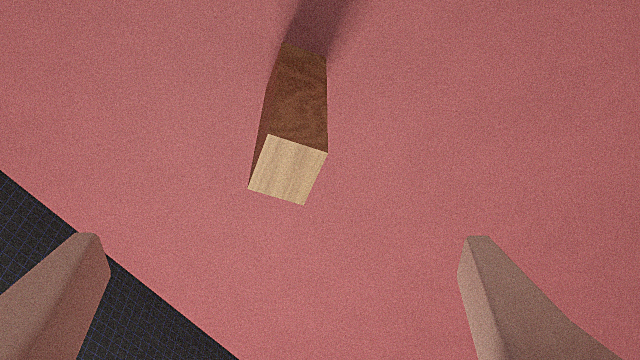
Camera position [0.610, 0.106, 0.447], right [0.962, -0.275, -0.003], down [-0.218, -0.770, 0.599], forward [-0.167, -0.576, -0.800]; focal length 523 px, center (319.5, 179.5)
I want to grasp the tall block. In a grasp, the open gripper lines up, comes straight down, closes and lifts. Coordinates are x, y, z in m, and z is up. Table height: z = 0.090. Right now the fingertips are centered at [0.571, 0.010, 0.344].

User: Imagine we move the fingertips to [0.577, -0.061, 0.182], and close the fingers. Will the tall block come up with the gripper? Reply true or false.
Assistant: false

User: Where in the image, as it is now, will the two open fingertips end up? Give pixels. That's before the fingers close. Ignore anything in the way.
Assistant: [263, 139] and [426, 140]
